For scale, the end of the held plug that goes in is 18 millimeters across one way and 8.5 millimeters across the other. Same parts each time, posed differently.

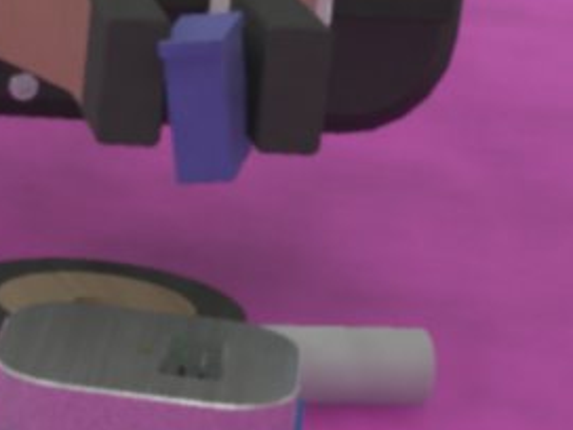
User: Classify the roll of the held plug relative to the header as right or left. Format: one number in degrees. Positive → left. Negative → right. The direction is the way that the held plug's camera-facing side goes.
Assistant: 5.5
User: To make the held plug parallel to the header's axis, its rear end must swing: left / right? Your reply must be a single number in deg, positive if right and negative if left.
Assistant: 11.4
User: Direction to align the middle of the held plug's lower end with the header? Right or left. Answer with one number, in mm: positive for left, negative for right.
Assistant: 0.0
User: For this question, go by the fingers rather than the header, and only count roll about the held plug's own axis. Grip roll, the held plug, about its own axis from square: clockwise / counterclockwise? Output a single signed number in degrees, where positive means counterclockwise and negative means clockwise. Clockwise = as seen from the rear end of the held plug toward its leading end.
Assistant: -18.9
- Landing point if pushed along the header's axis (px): [194, 350]
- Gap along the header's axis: 28.4 mm

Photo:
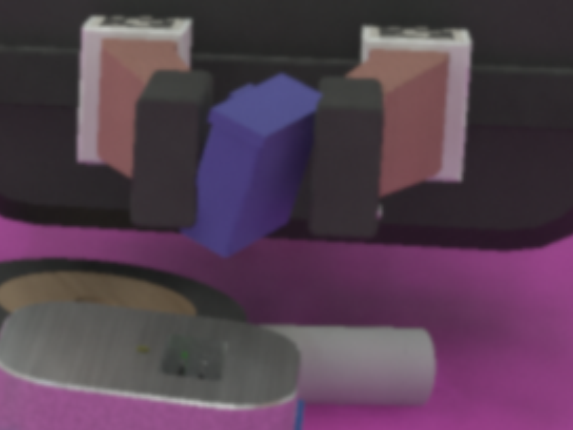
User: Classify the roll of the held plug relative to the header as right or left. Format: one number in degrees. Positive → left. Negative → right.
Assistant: 26.4
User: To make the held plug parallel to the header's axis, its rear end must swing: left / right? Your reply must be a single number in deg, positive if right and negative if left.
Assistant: -9.8
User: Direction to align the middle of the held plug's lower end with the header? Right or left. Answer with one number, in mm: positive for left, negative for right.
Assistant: 3.7
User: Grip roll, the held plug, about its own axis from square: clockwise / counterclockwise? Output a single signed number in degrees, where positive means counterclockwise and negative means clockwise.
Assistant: -28.5
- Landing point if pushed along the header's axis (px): [219, 355]
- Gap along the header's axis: 19.8 mm
